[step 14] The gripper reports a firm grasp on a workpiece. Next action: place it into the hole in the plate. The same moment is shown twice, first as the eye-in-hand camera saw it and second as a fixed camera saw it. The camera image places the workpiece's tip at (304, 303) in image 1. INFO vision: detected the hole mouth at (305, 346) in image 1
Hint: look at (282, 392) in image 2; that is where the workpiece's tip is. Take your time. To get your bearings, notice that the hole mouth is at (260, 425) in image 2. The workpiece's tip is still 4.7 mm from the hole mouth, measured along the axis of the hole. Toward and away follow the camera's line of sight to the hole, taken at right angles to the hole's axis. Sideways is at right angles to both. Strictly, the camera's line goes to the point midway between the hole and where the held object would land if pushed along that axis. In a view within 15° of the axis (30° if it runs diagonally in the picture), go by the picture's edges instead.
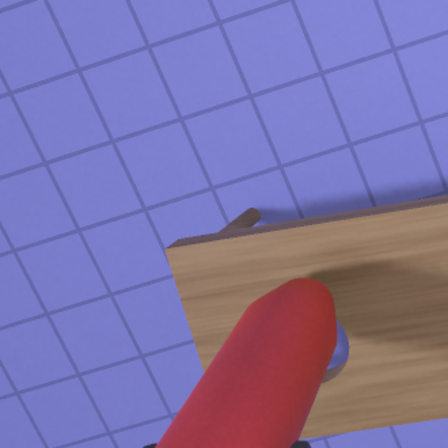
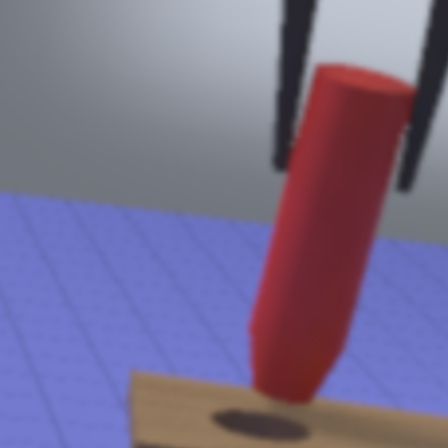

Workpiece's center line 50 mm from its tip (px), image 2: (336, 184)
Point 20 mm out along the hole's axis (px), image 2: (276, 339)
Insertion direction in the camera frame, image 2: [-0.14, 0.95, 0.27]
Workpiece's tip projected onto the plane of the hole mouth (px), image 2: (278, 411)
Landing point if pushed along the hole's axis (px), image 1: (311, 294)
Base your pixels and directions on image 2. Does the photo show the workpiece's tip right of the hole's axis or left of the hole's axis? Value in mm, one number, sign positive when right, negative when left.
3.5
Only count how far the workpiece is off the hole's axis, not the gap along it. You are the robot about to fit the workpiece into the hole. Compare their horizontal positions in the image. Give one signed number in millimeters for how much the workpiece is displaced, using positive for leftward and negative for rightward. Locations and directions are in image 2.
-3.5 mm
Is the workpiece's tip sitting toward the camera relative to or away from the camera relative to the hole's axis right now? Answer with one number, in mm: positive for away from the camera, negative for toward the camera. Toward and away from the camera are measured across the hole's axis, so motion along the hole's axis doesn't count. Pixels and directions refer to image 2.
14.5
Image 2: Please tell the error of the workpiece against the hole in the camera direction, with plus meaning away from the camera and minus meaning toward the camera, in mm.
+14.5 mm
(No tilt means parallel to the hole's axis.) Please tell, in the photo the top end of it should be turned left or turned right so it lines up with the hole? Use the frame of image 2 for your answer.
left
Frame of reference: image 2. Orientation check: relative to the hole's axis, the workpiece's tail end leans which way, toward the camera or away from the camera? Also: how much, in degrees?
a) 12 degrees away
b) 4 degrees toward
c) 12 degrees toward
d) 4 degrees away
b
